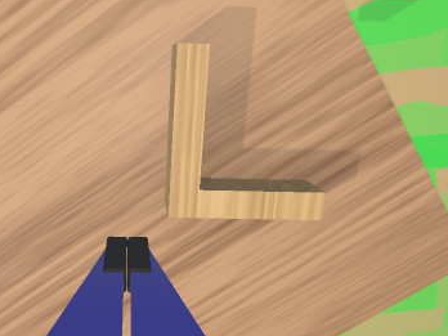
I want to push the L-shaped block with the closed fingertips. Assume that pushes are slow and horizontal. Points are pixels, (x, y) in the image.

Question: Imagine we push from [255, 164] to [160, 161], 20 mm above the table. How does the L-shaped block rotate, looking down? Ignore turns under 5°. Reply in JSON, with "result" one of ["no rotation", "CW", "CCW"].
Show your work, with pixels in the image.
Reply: In the image, it goes mostly left.
The center of mass is at [215, 161].
The push's line passes through the center of mass.
Pushing left, through the center of mass, slides it with almost no turn.
Answer: {"result": "no rotation"}
